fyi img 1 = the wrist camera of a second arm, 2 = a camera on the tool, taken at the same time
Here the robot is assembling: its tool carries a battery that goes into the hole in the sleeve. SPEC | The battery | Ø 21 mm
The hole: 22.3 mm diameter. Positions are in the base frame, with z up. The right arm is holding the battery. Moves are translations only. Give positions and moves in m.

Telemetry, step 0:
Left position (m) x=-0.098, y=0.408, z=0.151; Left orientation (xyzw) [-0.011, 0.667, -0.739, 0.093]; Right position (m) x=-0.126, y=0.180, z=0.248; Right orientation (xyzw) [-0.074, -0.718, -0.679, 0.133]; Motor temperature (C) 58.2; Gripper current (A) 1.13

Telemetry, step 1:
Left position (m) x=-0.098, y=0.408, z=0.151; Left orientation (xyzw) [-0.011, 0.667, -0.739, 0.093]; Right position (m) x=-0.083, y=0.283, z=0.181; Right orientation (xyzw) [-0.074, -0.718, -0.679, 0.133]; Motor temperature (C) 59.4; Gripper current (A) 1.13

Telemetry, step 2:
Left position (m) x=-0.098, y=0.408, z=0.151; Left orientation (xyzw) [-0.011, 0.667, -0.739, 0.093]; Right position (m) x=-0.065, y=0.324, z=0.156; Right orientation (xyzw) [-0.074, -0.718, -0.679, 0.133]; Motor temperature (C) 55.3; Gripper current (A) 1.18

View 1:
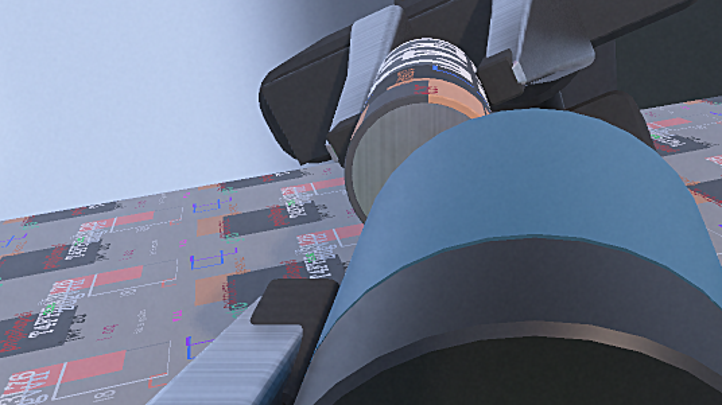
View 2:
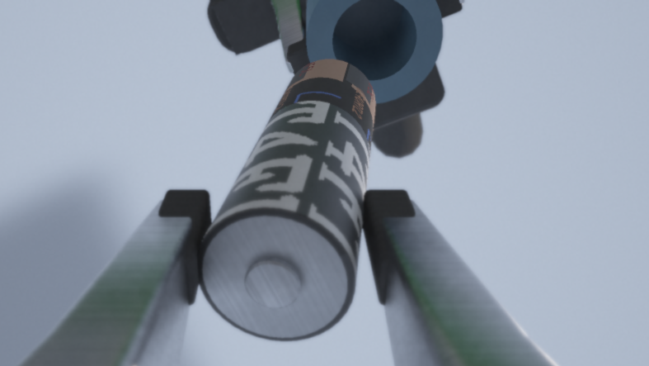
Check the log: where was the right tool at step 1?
x=-0.083, y=0.283, z=0.181
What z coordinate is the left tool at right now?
0.151 m
